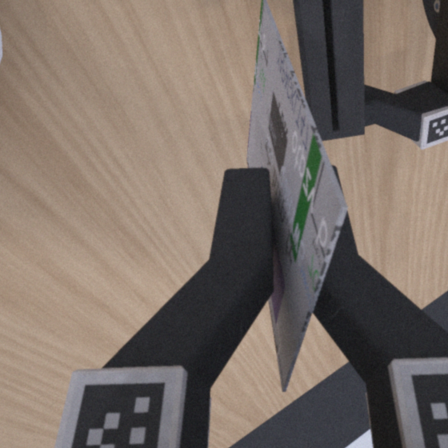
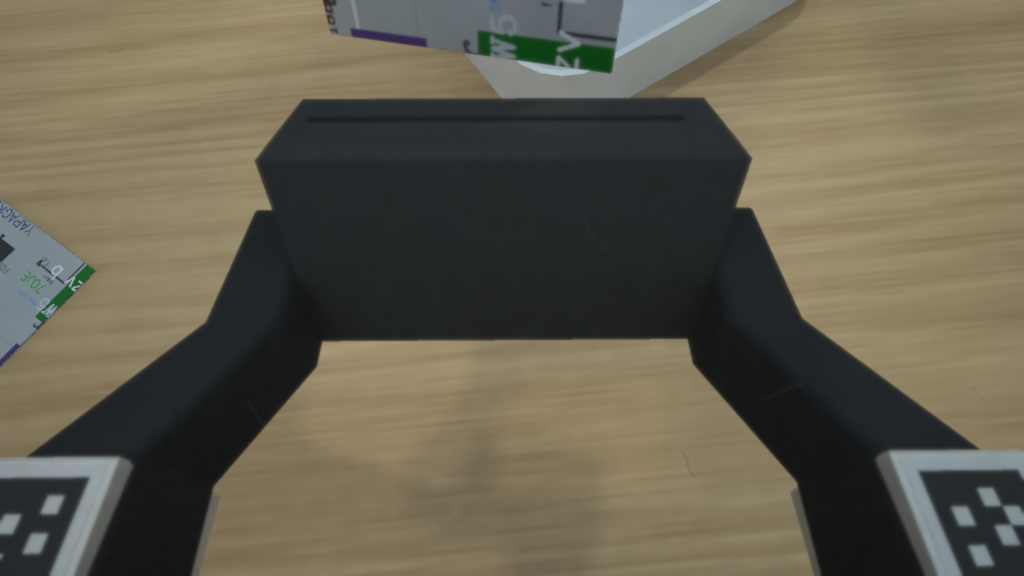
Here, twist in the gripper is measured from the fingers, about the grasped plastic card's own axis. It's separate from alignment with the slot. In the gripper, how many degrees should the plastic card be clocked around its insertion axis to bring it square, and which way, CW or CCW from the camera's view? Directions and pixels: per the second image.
9° CCW
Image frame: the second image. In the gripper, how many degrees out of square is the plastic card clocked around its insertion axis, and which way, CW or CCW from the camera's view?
9° CW
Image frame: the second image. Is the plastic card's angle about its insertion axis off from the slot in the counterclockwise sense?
No.
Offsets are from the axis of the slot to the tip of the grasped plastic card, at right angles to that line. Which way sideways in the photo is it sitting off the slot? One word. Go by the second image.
left
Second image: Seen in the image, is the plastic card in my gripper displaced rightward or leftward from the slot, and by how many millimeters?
Leftward, 4.9 mm
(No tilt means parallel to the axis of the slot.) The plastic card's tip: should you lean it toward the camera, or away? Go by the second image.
toward
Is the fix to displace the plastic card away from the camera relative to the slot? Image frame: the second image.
No
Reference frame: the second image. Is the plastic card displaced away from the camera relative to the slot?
Yes
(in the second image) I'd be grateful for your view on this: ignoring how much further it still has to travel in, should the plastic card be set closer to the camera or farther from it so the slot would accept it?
closer
